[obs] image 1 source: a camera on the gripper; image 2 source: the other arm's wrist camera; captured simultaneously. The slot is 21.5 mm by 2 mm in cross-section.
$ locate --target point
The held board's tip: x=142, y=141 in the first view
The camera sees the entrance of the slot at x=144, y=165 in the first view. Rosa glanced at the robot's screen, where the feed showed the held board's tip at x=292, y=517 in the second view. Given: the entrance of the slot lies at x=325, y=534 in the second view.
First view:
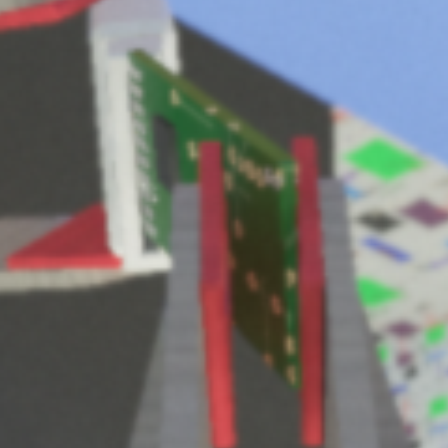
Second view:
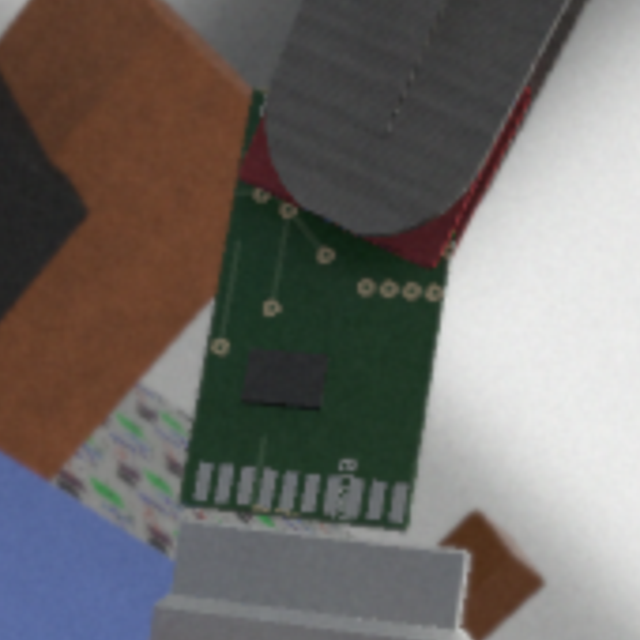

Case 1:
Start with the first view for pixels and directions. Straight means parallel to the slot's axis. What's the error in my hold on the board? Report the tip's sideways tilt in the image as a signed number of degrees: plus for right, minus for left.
-16°
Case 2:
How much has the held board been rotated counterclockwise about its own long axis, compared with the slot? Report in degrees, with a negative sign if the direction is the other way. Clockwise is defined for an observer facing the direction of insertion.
1
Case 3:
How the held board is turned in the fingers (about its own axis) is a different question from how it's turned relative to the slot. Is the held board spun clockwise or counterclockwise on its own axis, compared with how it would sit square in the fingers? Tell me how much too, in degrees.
counterclockwise, 2°
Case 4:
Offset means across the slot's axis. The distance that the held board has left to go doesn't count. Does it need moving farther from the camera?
Yes.
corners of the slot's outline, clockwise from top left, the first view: x=127, y=73, x=145, y=72, x=159, y=252, x=142, y=254
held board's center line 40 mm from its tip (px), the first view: x=286, y=271
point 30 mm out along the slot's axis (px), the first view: x=155, y=273
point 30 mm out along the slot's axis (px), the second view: x=369, y=191
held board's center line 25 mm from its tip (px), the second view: x=335, y=261
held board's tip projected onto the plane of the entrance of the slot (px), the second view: x=290, y=530
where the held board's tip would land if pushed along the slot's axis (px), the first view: x=142, y=138
